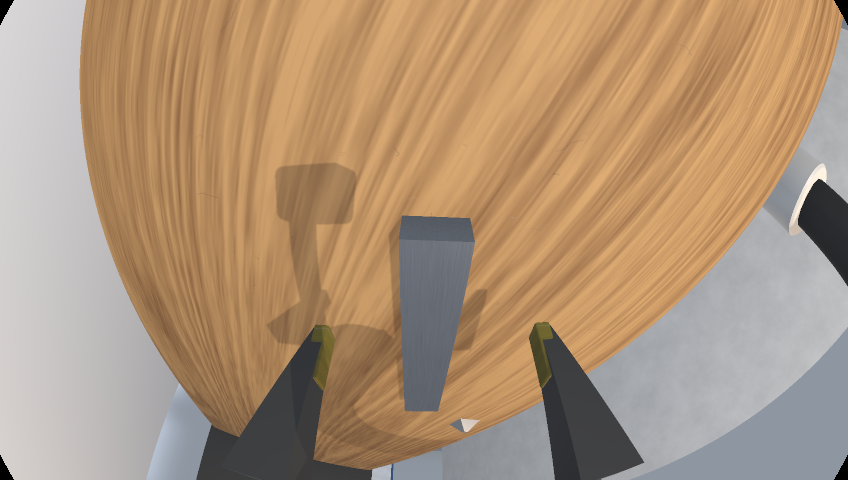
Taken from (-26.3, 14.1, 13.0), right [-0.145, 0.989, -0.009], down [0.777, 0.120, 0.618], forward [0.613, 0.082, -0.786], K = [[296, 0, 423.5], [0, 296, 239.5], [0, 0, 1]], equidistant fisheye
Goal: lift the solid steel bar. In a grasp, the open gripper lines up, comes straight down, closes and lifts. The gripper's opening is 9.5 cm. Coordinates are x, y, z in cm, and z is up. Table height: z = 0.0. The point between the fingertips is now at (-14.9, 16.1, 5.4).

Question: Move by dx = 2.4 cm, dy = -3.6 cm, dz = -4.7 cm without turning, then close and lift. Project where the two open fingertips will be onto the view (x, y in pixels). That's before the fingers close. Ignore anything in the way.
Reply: (298, 285) and (443, 286)

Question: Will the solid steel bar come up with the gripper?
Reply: No.

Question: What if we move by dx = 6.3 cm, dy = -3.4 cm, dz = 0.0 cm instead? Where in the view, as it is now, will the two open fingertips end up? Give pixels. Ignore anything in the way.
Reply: (293, 375) and (438, 384)

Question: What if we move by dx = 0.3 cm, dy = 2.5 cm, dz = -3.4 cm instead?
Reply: (389, 292) and (552, 287)

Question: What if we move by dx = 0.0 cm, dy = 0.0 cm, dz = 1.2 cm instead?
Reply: (327, 353) and (536, 351)

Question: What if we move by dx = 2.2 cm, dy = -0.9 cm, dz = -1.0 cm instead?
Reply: (324, 336) and (496, 337)

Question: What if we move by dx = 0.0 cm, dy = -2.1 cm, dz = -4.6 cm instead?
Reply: (316, 262) and (479, 261)

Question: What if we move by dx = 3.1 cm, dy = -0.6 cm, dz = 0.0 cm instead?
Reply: (327, 360) and (498, 361)

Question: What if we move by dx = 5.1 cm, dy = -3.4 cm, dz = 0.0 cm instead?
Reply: (288, 367) and (440, 376)
